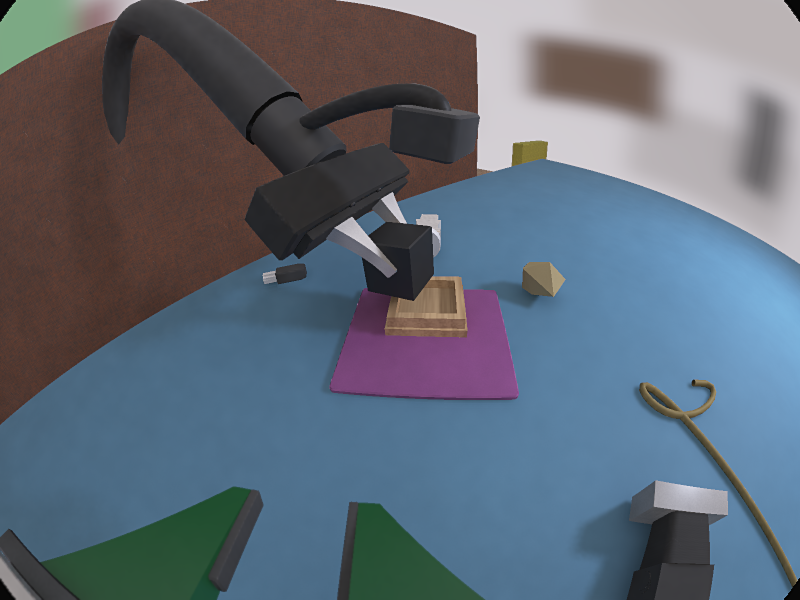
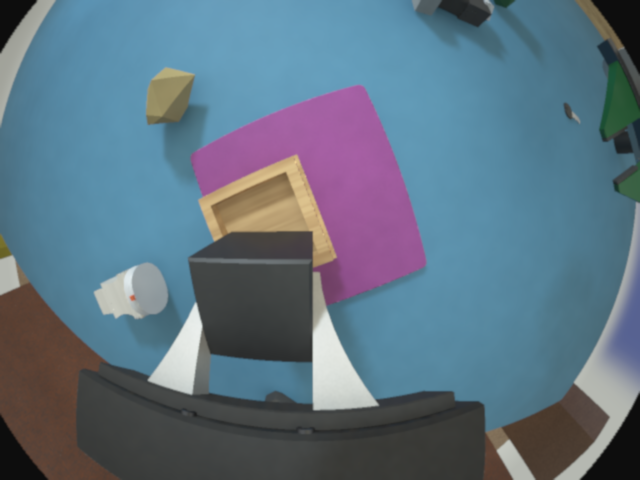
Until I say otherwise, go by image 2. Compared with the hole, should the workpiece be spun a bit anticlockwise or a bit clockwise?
anticlockwise
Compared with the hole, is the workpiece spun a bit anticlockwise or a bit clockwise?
clockwise
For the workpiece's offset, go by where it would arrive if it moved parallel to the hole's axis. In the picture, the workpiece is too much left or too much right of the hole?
Too much right
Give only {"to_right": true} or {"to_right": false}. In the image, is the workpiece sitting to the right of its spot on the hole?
{"to_right": true}
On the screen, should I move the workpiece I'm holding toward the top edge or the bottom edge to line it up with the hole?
top
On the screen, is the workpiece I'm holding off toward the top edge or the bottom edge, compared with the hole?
bottom
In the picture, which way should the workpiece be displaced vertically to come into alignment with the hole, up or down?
Up
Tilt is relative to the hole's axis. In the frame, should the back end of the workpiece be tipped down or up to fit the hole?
up
